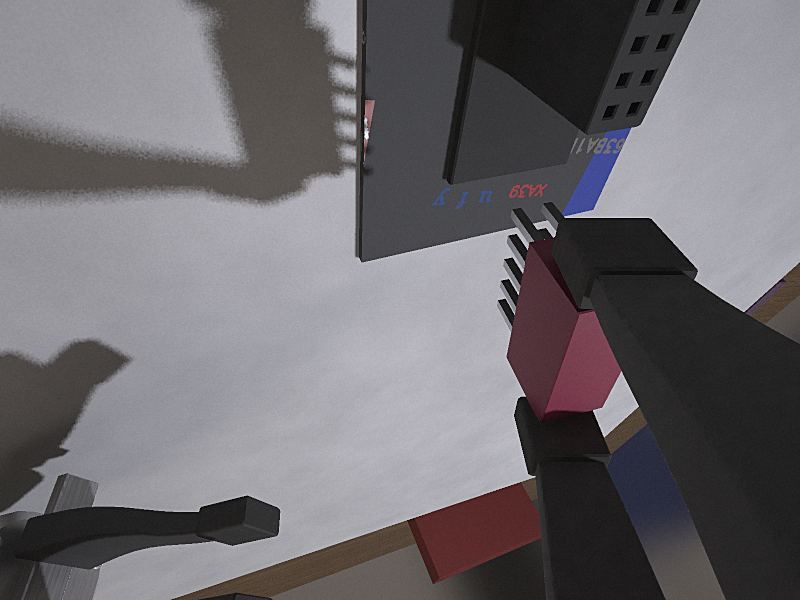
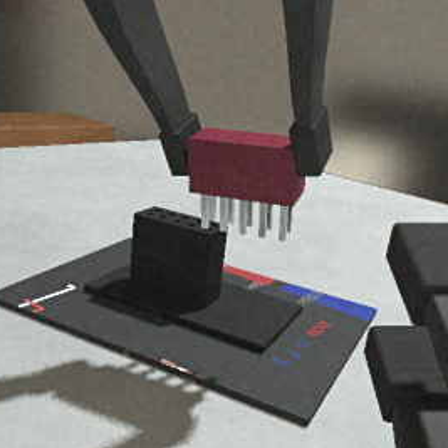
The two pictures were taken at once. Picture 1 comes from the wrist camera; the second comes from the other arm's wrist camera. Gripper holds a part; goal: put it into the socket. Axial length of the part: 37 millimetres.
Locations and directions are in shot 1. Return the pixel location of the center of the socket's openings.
(651, 43)

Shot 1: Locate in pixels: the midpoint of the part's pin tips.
(521, 258)

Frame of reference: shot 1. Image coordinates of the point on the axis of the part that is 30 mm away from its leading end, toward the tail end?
(576, 343)

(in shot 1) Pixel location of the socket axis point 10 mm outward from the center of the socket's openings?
(684, 60)

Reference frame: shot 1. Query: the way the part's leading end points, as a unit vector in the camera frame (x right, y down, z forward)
[-0.24, -0.70, 0.67]

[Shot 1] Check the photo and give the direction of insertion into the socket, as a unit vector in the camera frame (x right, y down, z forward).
[-0.39, -0.70, 0.60]

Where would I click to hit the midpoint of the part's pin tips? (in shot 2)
(246, 229)

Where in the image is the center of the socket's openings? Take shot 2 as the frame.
(180, 219)

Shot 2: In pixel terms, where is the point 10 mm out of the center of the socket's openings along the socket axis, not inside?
(182, 199)

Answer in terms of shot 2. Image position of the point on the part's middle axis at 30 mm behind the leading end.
(247, 156)

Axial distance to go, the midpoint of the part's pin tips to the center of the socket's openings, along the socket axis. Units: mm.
13.5 mm

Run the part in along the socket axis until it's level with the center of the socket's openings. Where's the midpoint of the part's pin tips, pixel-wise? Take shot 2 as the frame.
(242, 260)

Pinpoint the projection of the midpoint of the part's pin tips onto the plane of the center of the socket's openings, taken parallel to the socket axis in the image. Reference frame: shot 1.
(496, 228)

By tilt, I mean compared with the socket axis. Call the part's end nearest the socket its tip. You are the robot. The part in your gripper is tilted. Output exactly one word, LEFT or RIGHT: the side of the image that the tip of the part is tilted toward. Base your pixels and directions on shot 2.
RIGHT

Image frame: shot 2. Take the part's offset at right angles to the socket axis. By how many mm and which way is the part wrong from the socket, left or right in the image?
28.9 mm right

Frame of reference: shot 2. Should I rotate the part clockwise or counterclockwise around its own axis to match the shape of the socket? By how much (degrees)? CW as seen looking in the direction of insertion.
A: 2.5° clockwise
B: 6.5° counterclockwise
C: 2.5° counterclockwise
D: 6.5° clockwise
D

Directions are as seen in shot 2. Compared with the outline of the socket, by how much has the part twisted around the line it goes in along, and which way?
Anticlockwise, 6.5°.

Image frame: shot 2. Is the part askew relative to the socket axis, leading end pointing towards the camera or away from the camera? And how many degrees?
away, 7.3°

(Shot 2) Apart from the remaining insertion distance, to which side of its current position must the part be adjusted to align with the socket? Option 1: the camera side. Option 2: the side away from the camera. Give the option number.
2

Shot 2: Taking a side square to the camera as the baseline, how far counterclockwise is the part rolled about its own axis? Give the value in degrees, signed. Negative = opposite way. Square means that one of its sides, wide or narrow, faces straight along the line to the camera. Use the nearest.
-18.3

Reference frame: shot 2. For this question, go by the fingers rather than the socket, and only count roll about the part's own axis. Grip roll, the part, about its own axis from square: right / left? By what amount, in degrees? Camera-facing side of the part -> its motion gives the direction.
right, 4.9°
